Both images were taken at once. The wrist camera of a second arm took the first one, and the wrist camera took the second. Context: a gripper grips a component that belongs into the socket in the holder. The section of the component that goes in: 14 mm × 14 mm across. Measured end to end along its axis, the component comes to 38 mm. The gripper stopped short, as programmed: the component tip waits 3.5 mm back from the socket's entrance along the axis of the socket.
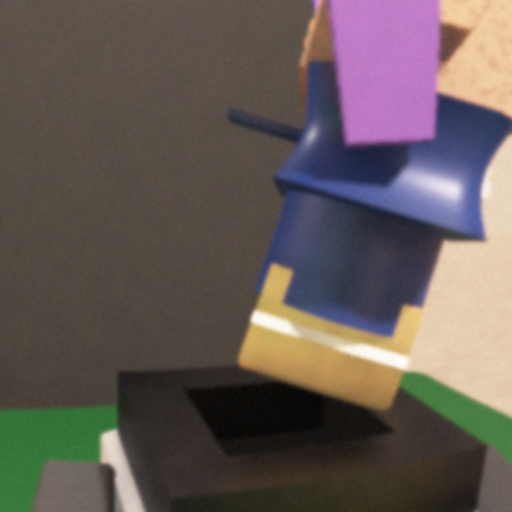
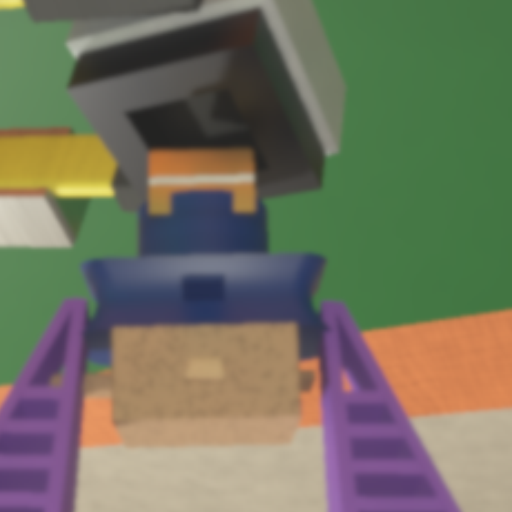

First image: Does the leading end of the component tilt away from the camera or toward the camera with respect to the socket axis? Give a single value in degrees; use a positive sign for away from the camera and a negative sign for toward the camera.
-10
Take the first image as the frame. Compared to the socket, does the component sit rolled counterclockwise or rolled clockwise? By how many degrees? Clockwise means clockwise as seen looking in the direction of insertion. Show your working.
Across its leading end, its midline runs from [245, 354] to [376, 395]
Matched to the socket, that would run from [249, 360] to [368, 388]
So it's rolled about 24° clockwise
Answer: clockwise, 24 degrees
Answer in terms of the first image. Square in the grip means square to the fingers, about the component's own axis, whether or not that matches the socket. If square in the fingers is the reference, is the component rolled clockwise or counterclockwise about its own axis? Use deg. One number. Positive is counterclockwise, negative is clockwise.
1
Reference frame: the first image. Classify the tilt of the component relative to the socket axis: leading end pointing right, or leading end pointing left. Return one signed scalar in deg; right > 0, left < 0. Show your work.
Leading end at [311, 375]
20 mm back along its center line: [377, 178]
If it were straight, that would be at [321, 169]
The difference has a component of 58.4 px right
At about 10.52 px/mm, that's 58.4 / 10.52 = 5.6 mm
Its tail end leans asin(5.6 / 20) = 16° that way, so its leading end points left
Answer: -16
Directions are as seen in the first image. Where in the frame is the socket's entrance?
[283, 411]
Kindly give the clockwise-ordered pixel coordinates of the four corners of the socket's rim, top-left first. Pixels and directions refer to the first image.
[183, 388], [326, 375], [397, 432], [226, 456]
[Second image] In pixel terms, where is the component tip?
[201, 171]
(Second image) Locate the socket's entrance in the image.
[198, 141]
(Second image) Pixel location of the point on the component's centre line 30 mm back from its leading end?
[206, 376]
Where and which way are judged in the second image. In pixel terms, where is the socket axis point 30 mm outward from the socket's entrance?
[160, 314]
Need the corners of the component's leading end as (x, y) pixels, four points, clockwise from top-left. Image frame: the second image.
[151, 150], [249, 148], [247, 190], [157, 192]
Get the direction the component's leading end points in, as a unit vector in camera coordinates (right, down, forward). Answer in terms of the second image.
[-0.02, -0.95, 0.31]
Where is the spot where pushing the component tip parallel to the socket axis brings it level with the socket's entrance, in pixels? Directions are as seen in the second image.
[205, 153]
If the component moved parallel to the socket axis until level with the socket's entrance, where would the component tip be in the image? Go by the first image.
[308, 408]
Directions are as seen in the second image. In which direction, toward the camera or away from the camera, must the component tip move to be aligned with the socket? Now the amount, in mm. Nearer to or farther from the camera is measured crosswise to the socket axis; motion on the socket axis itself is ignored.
toward, 2.2 mm
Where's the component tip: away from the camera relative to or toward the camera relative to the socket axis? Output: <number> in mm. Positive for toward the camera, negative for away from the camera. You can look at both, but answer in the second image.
-2.2
